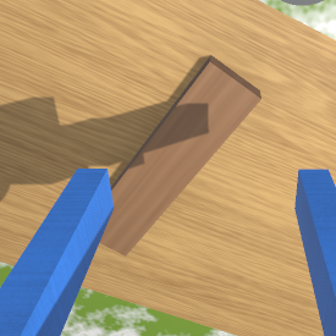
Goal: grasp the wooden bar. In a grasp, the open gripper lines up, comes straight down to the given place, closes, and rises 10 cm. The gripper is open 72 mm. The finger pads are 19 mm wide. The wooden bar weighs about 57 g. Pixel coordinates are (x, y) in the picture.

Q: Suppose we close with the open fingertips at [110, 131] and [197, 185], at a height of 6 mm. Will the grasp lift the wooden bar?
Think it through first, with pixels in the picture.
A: Way in: clear.
The fingers overlap it by 8 mm from their tips.
Width at the pads: 39 mm
Once gripped, the pads press on it head-on.
Weight: about 57 g
Center of mass: [163, 166], 1 mm horizontally from the middle of where it's gripped
The pads can hold that.
Answer: Yes.
